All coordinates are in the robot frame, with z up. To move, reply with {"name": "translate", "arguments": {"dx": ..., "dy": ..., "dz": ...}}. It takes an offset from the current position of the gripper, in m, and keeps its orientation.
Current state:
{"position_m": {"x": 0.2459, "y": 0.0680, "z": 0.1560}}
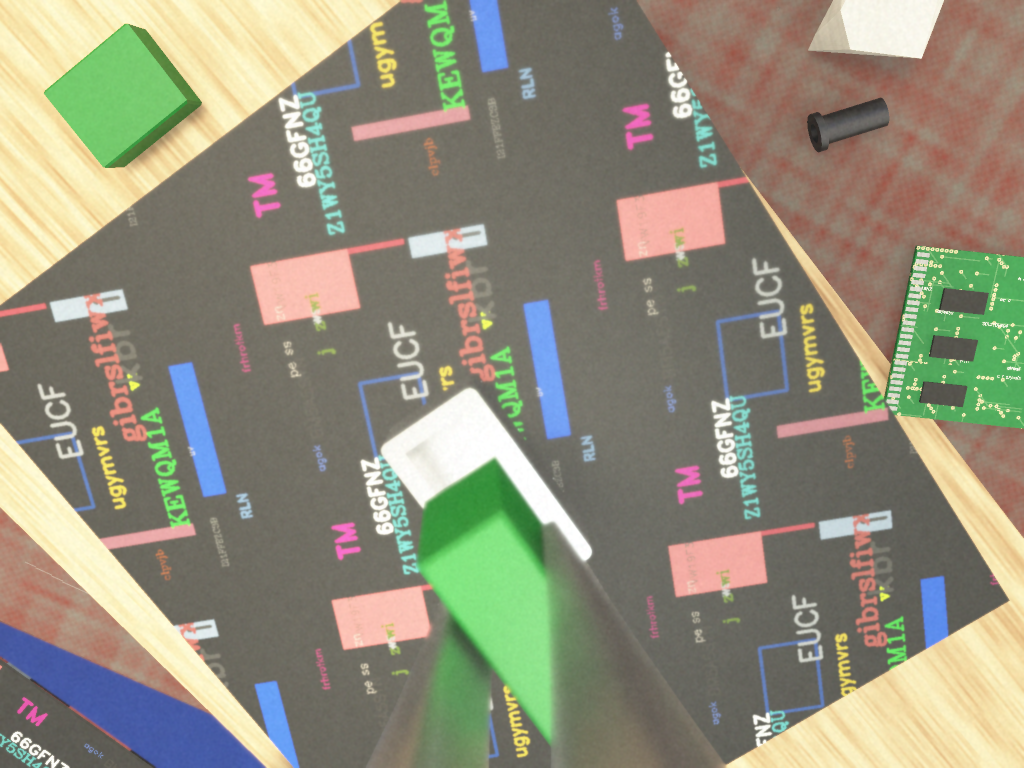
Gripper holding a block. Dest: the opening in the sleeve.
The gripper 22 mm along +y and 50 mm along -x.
{"name": "translate", "arguments": {"dx": -0.0500, "dy": 0.0220, "dz": 0.0000}}
